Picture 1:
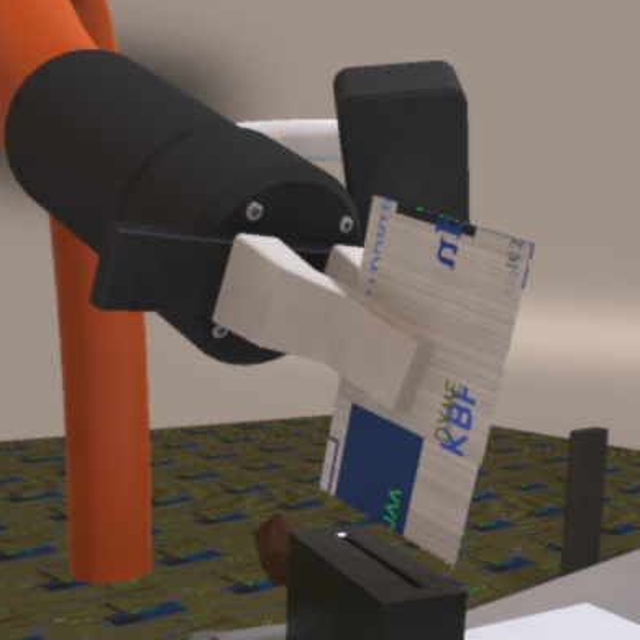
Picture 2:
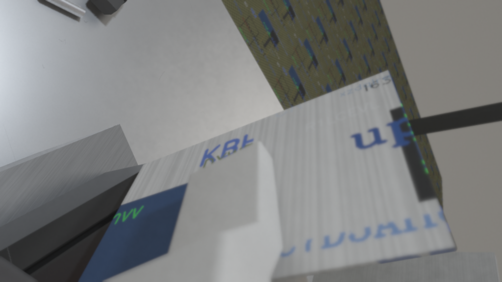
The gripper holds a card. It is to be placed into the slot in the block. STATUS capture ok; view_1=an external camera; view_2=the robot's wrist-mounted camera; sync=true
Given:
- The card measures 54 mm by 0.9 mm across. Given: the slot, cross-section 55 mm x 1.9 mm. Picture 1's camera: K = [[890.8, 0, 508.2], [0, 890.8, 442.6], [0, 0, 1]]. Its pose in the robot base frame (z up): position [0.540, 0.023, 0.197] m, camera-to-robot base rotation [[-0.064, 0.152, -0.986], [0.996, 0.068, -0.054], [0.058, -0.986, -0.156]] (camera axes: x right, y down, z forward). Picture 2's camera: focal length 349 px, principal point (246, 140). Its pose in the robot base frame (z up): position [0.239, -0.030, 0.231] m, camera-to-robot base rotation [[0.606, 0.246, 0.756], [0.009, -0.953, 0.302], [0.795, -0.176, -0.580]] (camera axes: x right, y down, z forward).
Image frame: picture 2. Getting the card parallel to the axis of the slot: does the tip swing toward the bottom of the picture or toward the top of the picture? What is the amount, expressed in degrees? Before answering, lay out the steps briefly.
Tip at (110, 225)
50 mm back along its center line: (255, 181)
If it were straight, that would be at (242, 217)
The difference has a component of 37.4 px toward the top of the picture
At about 4.42 px/mm, that's 37.4 / 4.42 = 8.5 mm
Its rear end leans asin(8.5 / 50) = 10° that way, so its tip points toward the bottom of the picture
=> 10 deg up
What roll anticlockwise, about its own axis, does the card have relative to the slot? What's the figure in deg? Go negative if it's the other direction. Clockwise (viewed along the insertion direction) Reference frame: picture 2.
+22
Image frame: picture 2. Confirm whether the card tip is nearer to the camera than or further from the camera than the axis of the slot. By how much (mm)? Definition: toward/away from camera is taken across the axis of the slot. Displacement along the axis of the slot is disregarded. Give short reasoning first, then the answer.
Picture 2: tip at (110, 225), slot at (91, 231)
Picture 1: tip at (384, 525), slot at (378, 558)
Let g be the gap along the axis, d the offset away from picture 2's camera, and s the offset downward in picture 2
s ≈ -1.4 mm
In picture 2 it looks 5.3 mm out along the axis: 0.49 g + 0.87 d + 0.01 s = 5.3
In picture 1 it looks 9.2 mm out along the axis: 0.96 g - 0.28 d + 0.03 s = 9.2
Solving: g = 9.8 mm, d = 0.6 mm
=> 0.6 mm further
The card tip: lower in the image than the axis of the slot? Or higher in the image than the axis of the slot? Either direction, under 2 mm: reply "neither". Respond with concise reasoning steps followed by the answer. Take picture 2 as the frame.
Tip at (110, 225), slot at (91, 231)
Gap along the axis ≈ 9.8 mm
Pushed straight in, it lands at (92, 226)
Its miss has a component of 4.6 px toward the top of the picture
Scale that way ≈ 3.27 px/mm
Offset = 4.6 / 3.27 = 1.4 mm
=> neither
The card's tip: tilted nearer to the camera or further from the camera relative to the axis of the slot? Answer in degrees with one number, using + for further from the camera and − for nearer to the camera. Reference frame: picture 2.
-9
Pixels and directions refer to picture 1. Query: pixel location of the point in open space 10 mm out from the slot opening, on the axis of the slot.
(379, 523)
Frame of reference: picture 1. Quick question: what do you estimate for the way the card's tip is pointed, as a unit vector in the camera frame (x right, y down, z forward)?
[-0.23, 0.93, 0.30]
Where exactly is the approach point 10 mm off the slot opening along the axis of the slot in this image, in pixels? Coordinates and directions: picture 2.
(109, 230)
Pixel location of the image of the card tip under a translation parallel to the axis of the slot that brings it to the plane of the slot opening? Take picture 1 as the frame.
(382, 558)
